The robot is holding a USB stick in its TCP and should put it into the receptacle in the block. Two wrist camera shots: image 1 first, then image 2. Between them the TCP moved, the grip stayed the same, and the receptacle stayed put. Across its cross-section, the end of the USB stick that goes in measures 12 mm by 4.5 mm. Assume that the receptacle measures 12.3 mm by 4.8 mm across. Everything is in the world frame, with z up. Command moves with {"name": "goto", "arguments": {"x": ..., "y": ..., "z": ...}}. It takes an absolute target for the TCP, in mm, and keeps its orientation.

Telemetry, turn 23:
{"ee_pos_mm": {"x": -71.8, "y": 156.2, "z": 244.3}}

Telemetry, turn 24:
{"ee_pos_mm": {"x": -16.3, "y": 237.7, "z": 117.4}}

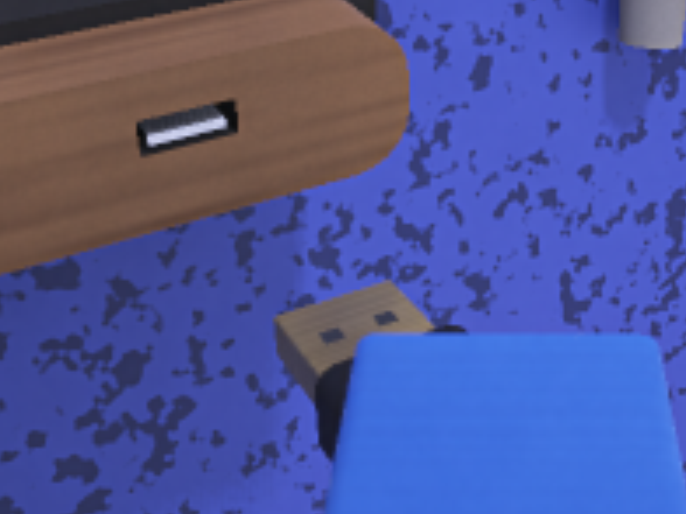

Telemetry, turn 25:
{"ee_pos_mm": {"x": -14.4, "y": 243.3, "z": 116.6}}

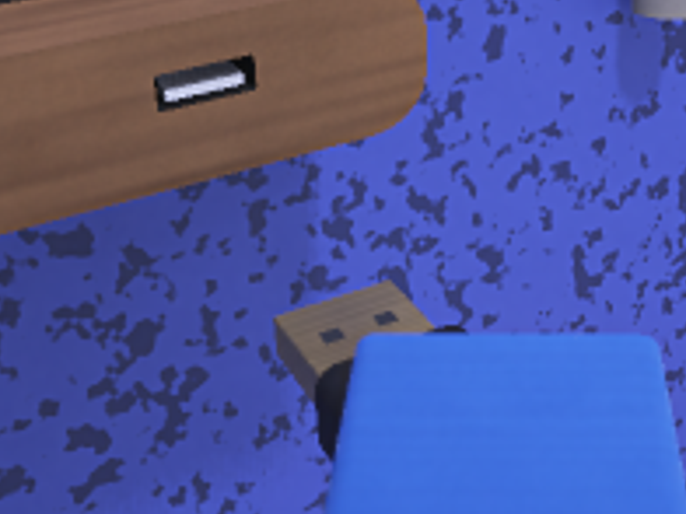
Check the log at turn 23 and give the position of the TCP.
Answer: {"x": -71.8, "y": 156.2, "z": 244.3}

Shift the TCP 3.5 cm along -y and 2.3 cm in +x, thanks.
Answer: {"name": "goto", "arguments": {"x": 8.6, "y": 208.3, "z": 116.6}}
